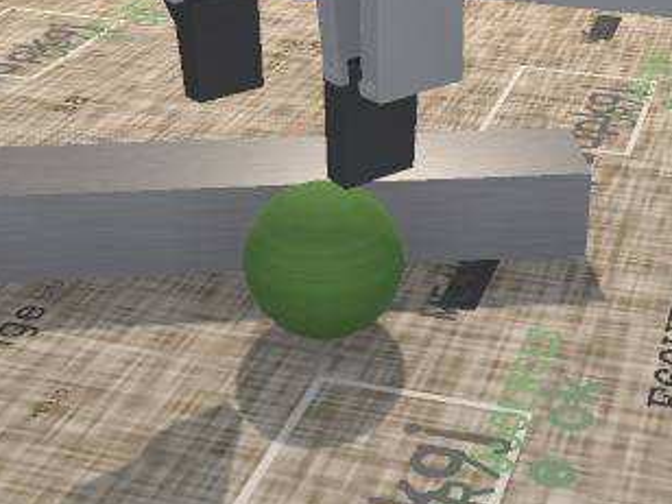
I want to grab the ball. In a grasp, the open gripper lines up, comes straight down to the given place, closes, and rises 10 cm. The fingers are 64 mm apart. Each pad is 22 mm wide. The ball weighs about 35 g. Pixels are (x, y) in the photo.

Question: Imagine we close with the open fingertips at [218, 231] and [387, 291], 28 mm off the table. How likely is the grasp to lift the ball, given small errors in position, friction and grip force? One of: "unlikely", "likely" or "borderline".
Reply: likely
